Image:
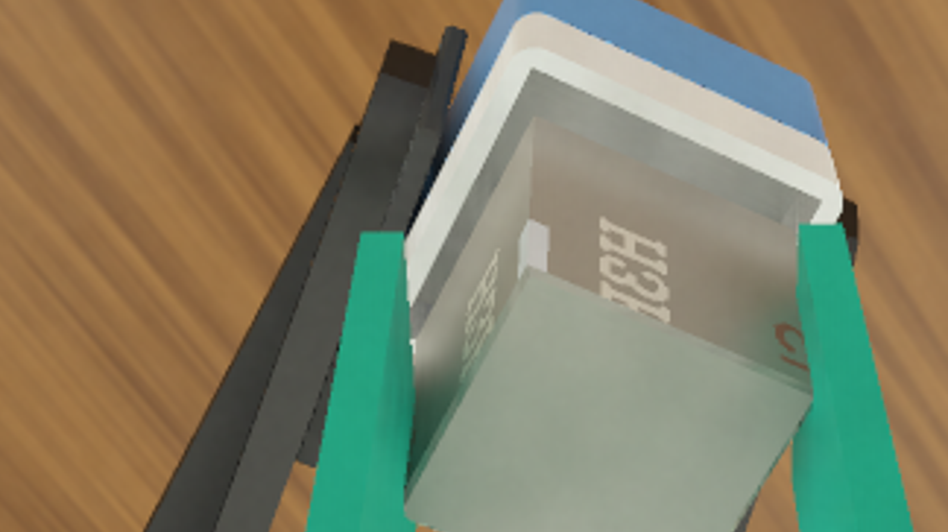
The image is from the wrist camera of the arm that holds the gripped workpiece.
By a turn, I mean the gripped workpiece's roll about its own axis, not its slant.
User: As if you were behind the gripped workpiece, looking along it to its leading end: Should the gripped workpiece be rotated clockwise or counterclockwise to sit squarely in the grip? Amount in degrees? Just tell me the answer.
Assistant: 27° counterclockwise
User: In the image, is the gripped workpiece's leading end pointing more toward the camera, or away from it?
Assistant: Away
